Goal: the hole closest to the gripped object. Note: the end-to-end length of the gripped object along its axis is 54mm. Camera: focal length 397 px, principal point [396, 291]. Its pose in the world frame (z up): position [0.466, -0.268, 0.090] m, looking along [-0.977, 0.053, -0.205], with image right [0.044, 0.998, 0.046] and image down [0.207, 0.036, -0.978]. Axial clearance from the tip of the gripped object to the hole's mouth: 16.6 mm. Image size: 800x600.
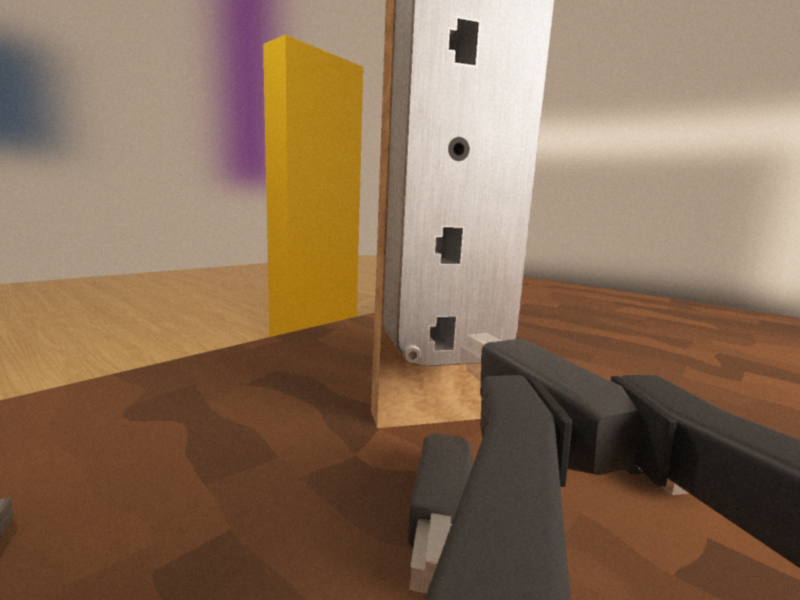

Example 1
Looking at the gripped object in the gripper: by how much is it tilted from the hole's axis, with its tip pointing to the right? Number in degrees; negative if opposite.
-3
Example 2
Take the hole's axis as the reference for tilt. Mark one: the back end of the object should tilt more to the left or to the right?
left
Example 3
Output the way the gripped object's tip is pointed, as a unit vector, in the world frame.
[-0.97, -0.25, -0.04]
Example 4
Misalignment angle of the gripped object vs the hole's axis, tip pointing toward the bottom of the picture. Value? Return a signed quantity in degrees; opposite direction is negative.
2
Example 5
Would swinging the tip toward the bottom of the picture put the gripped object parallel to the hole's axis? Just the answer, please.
no
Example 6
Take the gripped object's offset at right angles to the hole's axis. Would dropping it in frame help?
No
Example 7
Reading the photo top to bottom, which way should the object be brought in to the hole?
Toward the top
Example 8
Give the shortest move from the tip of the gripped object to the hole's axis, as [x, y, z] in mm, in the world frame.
[0.8, -4.0, 0.6]
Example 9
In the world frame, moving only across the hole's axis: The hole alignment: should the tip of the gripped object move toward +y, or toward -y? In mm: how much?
4.0 mm -y
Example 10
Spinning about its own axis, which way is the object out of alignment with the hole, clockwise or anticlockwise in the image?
It's out anticlockwise.
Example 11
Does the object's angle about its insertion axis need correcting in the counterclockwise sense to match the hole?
No.
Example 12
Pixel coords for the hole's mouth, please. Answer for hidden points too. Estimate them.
[445, 333]
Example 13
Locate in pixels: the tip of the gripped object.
[476, 351]
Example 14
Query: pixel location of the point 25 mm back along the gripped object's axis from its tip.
[523, 382]
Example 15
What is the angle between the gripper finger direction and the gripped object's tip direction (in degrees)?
17
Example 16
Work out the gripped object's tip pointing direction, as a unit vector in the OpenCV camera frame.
[-0.30, -0.17, 0.94]
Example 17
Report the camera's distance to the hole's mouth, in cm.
14.1 cm
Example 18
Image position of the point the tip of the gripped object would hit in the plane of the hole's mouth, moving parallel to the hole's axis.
[455, 334]
